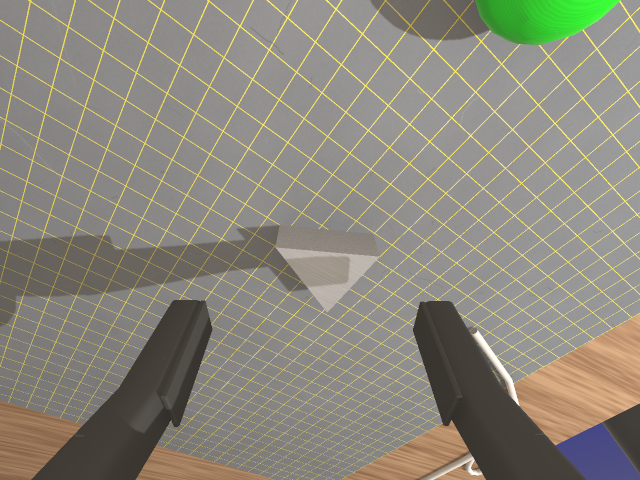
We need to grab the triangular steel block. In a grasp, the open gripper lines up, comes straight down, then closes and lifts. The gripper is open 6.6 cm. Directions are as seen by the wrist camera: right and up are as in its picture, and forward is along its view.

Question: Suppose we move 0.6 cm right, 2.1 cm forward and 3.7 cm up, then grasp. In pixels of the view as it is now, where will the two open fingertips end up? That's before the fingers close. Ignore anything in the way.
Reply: [242, 206] and [414, 208]

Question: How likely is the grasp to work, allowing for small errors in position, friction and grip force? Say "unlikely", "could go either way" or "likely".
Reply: unlikely

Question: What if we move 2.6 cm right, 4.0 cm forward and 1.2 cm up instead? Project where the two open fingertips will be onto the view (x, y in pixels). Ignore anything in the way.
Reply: [300, 266] and [447, 267]
